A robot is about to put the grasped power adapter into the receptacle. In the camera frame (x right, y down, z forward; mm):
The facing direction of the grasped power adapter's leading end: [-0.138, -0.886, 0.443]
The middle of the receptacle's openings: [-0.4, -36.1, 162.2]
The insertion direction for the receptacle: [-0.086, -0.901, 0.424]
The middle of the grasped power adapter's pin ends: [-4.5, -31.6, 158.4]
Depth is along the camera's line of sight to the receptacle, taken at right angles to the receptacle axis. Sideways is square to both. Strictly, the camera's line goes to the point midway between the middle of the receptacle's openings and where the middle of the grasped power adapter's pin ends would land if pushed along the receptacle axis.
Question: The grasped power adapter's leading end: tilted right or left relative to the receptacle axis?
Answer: left
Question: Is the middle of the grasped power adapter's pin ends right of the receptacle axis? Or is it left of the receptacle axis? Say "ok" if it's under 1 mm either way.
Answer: left
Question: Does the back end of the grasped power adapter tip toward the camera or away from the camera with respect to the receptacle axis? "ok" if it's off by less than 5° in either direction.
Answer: ok
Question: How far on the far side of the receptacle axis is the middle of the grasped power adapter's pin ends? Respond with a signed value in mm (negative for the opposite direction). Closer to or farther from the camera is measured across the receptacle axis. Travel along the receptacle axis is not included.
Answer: -2
